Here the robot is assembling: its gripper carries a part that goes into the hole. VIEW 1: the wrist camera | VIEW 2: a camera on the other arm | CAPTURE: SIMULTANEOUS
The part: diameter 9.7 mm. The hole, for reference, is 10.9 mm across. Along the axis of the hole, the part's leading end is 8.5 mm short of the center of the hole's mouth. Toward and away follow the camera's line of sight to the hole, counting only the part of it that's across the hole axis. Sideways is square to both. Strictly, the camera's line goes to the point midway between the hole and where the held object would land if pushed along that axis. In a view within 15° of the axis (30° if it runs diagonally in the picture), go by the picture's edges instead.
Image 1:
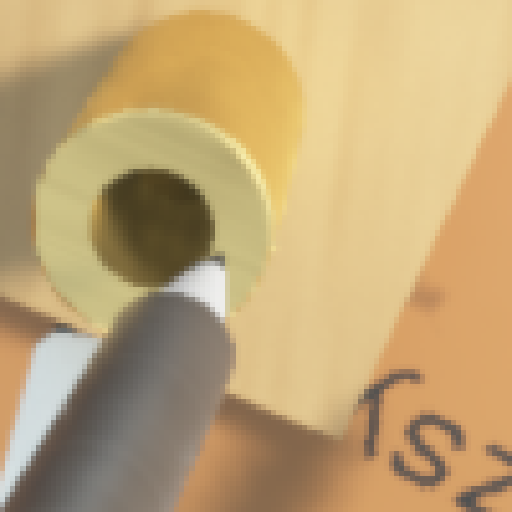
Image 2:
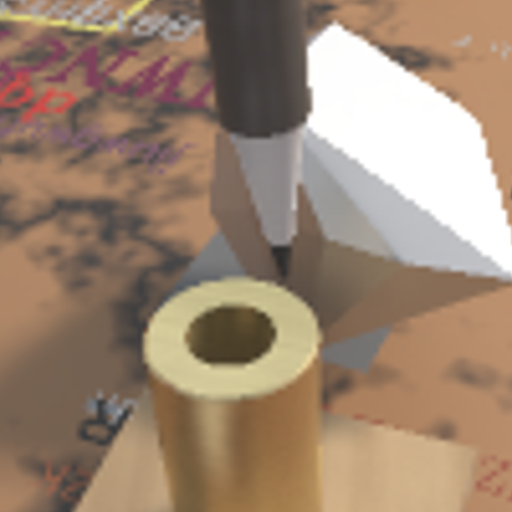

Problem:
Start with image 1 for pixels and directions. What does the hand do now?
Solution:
Swing the part's back end 3 degrees to the right, pivoting on its leading end. Move the part 6.2 mm to the left and 2.6 mm away from the viewer. Then guide it straight in.
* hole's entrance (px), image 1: [151, 228]
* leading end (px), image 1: [219, 257]
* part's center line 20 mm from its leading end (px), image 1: [176, 341]
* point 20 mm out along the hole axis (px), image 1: [118, 304]
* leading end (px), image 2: [284, 275]
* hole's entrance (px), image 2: [230, 334]
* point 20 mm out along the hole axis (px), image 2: [218, 201]
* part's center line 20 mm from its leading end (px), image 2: [267, 131]
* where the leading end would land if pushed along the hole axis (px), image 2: [286, 329]
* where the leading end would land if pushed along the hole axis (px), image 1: [229, 227]
